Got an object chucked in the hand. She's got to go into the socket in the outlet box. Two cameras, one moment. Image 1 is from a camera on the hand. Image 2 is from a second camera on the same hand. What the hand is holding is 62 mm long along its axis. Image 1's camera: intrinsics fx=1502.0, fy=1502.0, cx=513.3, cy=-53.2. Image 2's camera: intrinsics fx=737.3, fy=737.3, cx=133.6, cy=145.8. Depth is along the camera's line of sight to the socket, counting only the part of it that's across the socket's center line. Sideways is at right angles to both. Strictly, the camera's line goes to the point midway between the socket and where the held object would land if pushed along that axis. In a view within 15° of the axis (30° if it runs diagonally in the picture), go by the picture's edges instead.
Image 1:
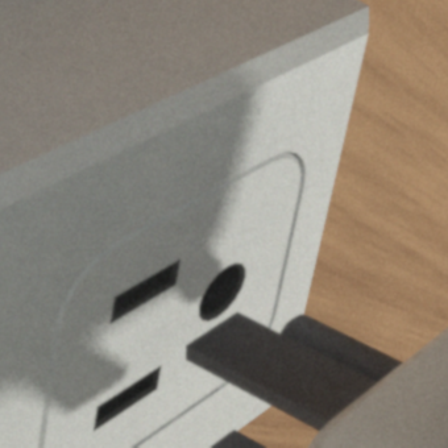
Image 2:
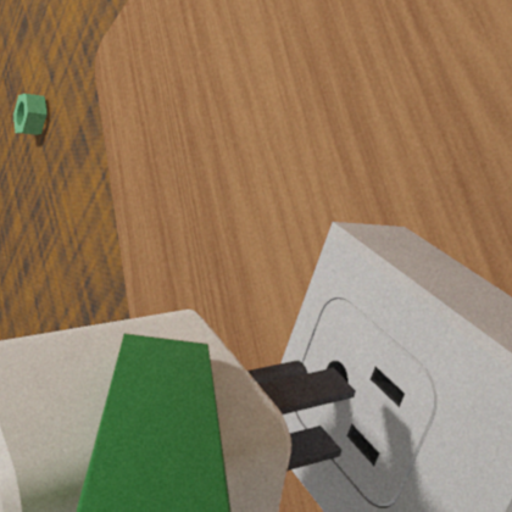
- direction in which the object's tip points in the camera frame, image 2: [0.92, -0.06, 0.39]
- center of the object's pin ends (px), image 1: [247, 366]
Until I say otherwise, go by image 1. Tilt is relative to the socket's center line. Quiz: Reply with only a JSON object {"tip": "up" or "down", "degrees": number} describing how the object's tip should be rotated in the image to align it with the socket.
{"tip": "up", "degrees": 7}
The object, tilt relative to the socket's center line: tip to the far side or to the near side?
far side
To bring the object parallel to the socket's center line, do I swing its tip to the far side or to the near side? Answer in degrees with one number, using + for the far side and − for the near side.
-8
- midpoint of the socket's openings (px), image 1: [178, 319]
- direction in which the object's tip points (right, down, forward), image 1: [-0.84, -0.26, 0.48]
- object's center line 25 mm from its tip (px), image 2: [198, 421]
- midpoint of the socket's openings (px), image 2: [356, 397]
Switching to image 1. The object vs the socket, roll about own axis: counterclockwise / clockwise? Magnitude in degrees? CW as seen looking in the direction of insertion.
0 degrees
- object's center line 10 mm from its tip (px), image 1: [333, 411]
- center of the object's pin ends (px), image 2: [320, 392]
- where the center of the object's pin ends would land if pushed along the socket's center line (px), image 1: [185, 320]
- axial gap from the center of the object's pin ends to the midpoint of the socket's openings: 8.0 mm
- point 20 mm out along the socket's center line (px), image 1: [342, 441]
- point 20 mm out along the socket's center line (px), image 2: [269, 402]
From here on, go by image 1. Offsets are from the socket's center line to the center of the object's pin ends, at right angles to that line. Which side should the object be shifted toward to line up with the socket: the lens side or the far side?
the lens side
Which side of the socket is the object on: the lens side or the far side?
the far side
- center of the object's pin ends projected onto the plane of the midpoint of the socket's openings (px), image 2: [354, 390]
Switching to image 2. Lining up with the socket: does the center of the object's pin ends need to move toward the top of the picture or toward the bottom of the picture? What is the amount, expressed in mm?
1.2 mm down
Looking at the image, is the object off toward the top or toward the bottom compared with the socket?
It's off toward the top of the image.
